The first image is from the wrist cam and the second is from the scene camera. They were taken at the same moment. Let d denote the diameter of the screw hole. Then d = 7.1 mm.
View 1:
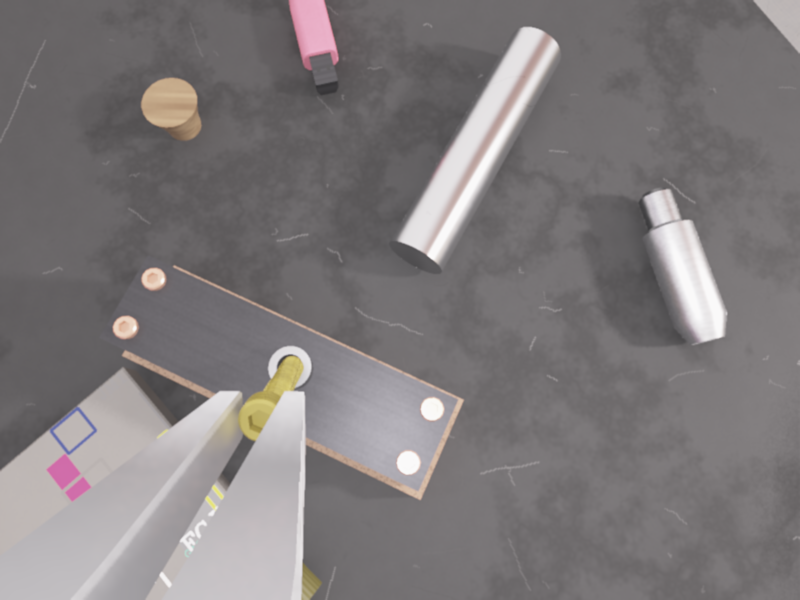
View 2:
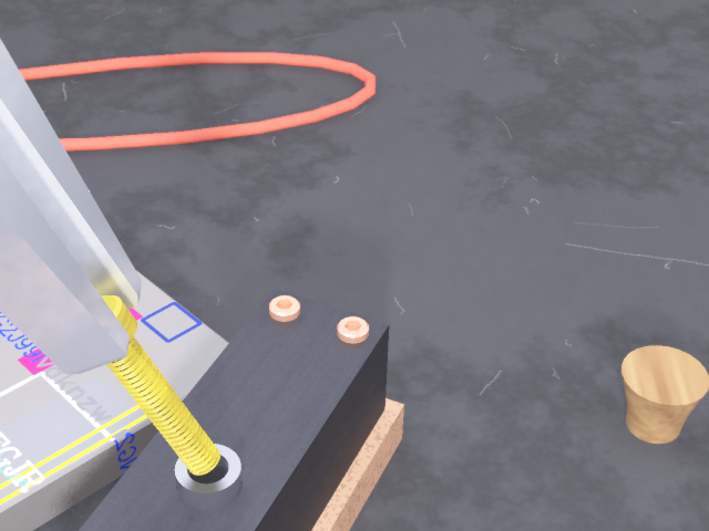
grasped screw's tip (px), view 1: [292, 366]
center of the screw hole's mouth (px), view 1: [289, 367]
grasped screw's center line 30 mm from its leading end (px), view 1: [266, 411]
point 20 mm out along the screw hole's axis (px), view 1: [275, 356]
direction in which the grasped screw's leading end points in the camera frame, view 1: [0.01, -0.21, 0.98]
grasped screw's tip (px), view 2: [205, 462]
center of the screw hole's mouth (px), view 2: [207, 467]
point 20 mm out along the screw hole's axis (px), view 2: [200, 382]
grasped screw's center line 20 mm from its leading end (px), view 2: [144, 382]
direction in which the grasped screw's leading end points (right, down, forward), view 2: [0.41, 0.73, 0.55]
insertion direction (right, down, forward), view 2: [-0.02, 0.79, 0.62]
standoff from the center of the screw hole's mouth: 3 mm
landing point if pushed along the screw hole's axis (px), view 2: [206, 473]
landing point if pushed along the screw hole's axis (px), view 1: [294, 367]
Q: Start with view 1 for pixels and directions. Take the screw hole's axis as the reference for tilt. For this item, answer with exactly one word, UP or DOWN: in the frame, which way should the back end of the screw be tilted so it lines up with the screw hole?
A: UP
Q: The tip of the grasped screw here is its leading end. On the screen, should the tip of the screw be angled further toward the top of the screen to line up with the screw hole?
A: No
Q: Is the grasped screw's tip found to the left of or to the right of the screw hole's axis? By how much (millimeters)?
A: right, 1 mm
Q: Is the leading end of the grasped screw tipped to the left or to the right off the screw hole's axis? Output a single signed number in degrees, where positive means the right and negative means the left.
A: +1
